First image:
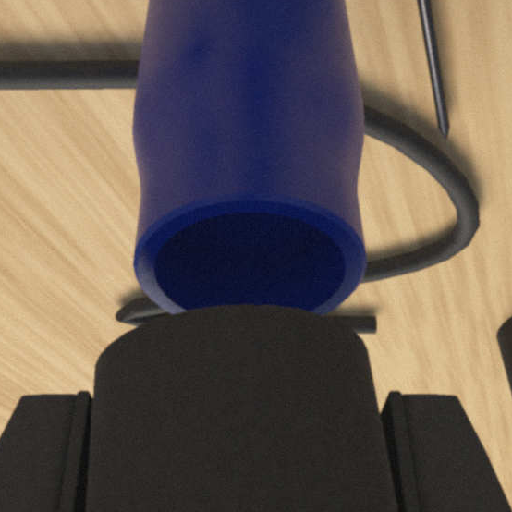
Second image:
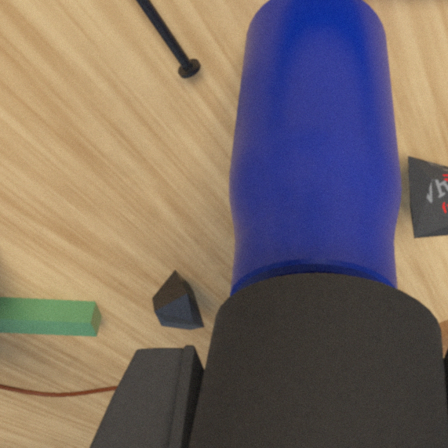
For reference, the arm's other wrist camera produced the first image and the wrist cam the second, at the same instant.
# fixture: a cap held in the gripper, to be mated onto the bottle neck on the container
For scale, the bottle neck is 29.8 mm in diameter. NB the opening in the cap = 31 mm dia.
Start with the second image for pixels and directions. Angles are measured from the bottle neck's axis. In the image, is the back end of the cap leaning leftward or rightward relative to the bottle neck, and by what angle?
Leftward, 4°
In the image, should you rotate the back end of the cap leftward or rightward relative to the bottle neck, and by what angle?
Rightward, 4°
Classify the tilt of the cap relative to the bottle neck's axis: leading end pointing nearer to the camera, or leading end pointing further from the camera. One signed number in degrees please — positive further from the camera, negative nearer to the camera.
3
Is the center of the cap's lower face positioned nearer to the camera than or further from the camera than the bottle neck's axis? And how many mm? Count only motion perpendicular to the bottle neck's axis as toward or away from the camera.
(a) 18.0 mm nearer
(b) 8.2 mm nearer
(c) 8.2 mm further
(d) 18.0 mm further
b
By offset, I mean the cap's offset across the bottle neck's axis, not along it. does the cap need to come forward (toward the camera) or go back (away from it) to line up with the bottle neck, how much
back, 8.2 mm
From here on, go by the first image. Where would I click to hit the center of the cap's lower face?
(232, 370)
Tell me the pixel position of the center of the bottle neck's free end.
(249, 274)
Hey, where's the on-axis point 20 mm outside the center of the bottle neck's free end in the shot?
(251, 422)
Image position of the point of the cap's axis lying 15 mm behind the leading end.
(239, 489)
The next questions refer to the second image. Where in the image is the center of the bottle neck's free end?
(314, 306)
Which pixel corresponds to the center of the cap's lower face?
(327, 335)
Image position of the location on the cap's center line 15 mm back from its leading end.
(321, 432)
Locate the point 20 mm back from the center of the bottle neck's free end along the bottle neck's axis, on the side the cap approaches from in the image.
(313, 420)
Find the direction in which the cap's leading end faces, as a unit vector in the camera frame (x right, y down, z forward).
[0.06, -0.77, 0.63]
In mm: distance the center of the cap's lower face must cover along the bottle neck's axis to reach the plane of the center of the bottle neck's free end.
9.4 mm
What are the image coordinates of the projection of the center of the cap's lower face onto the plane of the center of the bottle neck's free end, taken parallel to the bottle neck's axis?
(327, 283)
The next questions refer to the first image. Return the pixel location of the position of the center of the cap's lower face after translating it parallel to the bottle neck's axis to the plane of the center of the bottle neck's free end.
(232, 309)
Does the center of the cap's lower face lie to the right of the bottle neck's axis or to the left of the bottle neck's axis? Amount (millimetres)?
Left, 2.2 mm
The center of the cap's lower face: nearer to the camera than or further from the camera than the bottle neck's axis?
Further
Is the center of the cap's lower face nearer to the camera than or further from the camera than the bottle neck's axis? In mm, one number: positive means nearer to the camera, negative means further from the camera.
-8.2
